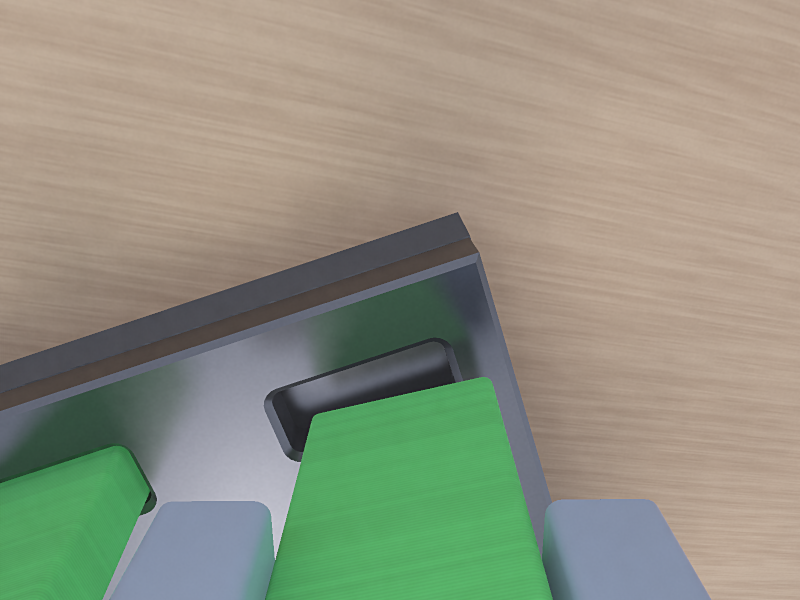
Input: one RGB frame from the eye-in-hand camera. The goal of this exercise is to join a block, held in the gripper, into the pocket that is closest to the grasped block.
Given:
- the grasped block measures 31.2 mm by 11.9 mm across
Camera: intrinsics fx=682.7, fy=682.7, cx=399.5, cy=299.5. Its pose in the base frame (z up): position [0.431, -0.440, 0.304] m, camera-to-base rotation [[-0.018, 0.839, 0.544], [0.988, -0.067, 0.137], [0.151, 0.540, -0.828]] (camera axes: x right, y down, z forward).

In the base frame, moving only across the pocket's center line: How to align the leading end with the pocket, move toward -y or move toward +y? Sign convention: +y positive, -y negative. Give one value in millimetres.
-6.7

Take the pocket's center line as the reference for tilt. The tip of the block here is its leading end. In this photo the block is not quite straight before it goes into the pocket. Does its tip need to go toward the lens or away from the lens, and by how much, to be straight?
Toward the lens, 2°

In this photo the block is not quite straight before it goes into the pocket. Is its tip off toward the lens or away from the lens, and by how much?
Away from the lens, 2°

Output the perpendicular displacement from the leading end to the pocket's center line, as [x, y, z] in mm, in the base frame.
[-0.9, -6.7, -0.7]

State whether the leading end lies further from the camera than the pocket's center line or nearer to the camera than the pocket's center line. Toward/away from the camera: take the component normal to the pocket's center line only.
further

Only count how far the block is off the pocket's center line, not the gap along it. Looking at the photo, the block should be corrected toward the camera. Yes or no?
Yes

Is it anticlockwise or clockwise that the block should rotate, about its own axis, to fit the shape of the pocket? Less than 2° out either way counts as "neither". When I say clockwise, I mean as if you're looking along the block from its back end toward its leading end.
anticlockwise

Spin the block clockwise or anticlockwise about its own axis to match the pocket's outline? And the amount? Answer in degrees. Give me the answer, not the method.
4° anticlockwise

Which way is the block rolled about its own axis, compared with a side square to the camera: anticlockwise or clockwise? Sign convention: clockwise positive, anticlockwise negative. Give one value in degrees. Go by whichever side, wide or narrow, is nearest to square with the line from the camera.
-13

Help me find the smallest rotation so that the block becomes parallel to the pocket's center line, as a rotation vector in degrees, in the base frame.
[-5, 1, -1]

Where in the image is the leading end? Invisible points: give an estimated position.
(407, 425)

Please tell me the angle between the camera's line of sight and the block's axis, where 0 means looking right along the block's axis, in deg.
29

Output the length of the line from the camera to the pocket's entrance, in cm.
12.4 cm

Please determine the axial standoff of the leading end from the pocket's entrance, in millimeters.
7.2

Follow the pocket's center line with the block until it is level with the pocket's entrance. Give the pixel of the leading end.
(403, 404)

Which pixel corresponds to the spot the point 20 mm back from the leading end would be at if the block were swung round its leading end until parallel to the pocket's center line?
(420, 496)
